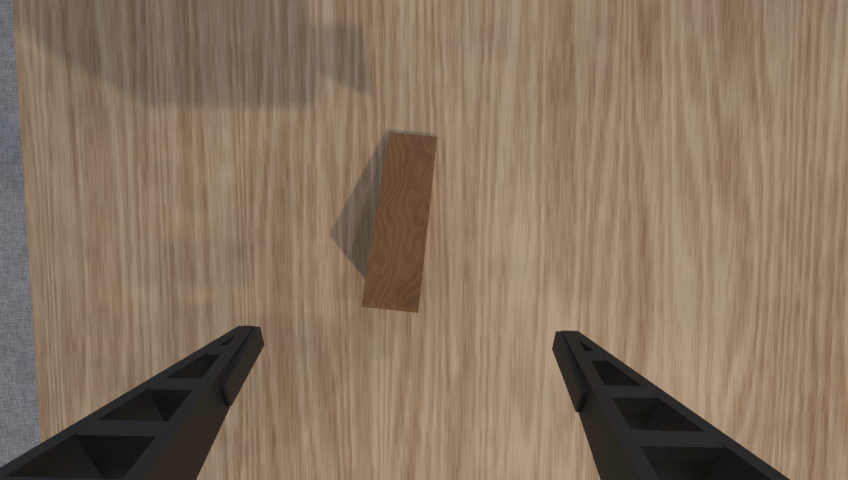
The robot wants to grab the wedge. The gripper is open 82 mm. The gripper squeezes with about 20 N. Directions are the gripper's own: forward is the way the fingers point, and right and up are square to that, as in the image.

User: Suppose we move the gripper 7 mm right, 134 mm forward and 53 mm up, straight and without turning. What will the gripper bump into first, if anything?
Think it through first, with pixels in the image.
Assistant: Path of the gripper's tip: (407, 337) to (432, 81)
Height above the table: 131 mm to 32 mm
Nothing is in the way.
Answer: Nothing

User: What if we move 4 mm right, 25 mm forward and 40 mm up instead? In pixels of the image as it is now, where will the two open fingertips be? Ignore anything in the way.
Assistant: (285, 171) and (566, 173)
